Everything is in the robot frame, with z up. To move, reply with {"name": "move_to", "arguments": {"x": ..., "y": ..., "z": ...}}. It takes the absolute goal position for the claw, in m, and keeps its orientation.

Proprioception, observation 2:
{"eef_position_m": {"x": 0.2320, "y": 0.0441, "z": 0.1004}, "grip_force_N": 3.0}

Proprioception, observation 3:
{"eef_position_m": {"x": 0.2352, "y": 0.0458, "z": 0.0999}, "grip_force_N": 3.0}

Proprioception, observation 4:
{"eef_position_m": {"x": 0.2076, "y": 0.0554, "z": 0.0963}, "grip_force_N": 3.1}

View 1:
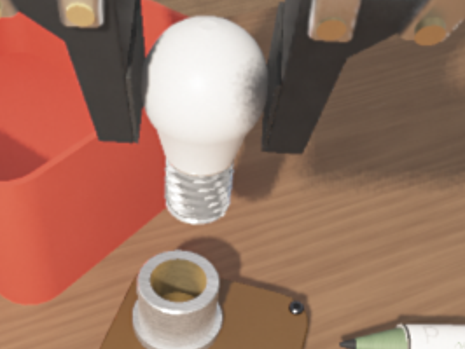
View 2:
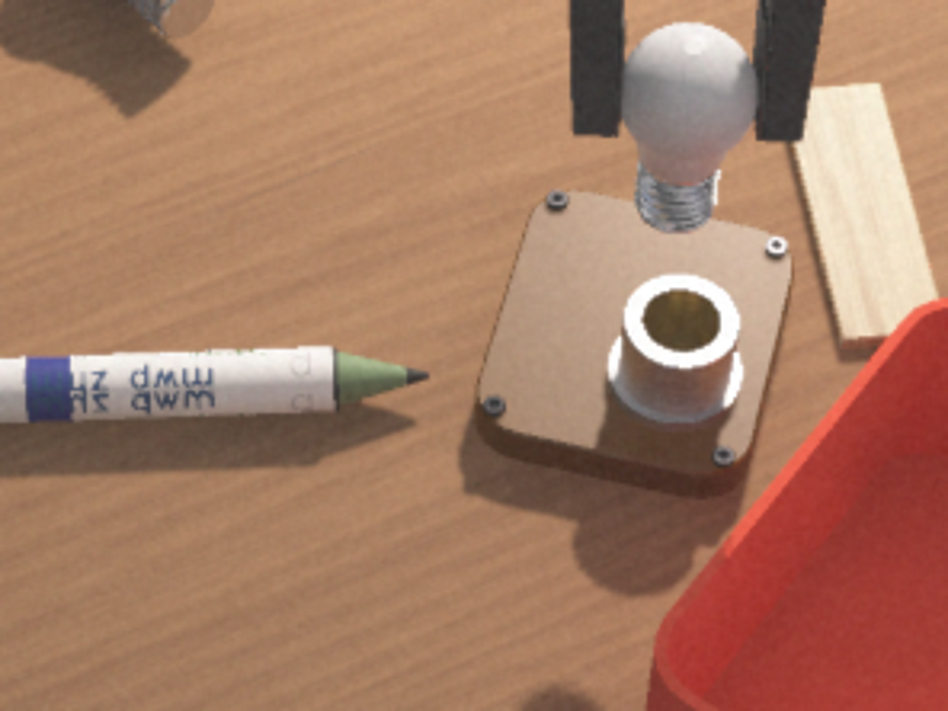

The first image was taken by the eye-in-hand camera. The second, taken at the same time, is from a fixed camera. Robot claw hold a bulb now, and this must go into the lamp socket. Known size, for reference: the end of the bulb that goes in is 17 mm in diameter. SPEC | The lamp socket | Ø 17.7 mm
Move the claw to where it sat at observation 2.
{"name": "move_to", "arguments": {"x": 0.2320, "y": 0.0441, "z": 0.1004}}
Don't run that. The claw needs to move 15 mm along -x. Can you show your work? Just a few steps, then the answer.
Now at {"x": 0.2076, "y": 0.0554, "z": 0.0963}
Move by {"x": -0.0150, "y": 0.0000, "z": 0.0000}
x: 0.2076 - 0.0150 = 0.1926
y: 0.0554 + 0.0000 = 0.0554
z: 0.0963 + 0.0000 = 0.0963
So: {"name": "move_to", "arguments": {"x": 0.1926, "y": 0.0554, "z": 0.0963}}
